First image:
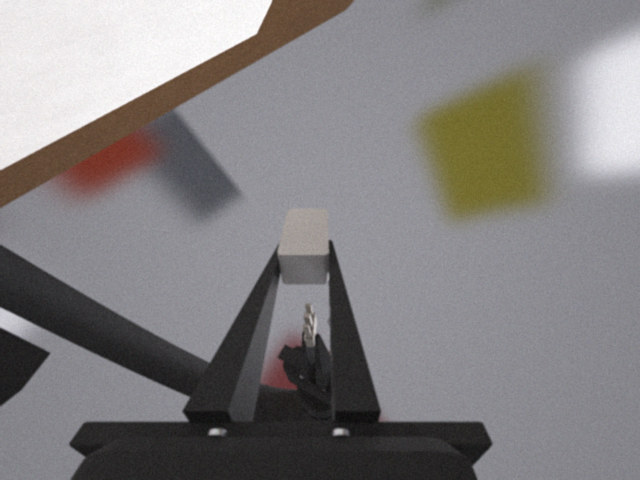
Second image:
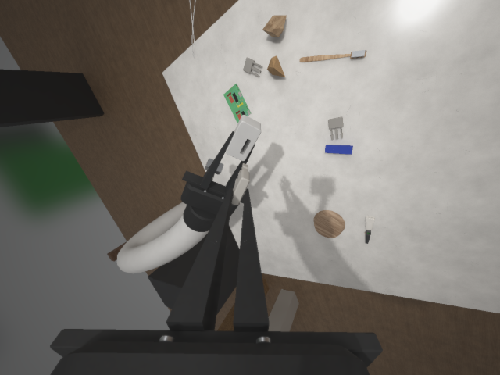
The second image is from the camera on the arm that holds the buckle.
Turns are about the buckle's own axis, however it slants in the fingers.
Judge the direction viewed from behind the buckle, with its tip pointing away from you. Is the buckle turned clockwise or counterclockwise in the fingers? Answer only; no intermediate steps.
clockwise

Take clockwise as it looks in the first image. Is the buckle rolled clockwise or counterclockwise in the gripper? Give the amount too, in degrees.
23.2° counterclockwise
